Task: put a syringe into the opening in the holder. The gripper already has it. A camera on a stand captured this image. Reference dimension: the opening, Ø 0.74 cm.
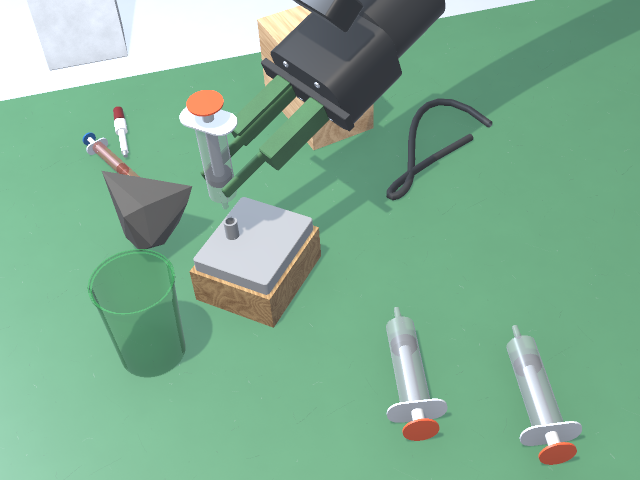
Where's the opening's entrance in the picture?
[230, 221]
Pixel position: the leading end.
[225, 207]
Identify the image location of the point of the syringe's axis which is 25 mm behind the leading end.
[221, 185]
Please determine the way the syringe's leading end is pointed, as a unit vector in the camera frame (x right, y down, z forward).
[0.05, 0.64, 0.77]
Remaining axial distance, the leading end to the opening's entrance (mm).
6.1 mm
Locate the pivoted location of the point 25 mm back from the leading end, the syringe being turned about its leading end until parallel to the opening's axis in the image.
[221, 183]
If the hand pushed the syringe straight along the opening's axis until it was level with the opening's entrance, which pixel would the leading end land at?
[226, 213]
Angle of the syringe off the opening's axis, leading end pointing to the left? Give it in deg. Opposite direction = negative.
-1
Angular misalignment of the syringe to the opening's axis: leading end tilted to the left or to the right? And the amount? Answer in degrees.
Right, 1°
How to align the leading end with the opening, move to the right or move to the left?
Right
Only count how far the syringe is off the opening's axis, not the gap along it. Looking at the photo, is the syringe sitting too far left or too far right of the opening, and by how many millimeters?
Too far left, 1.4 mm
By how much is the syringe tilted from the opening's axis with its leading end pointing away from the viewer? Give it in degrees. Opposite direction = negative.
+5
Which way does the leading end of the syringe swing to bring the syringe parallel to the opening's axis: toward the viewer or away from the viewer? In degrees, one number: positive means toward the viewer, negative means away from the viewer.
+5
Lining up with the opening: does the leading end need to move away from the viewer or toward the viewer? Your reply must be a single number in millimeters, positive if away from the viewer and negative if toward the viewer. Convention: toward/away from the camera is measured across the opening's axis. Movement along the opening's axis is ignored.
-9.1
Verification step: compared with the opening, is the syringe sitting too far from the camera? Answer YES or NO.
YES
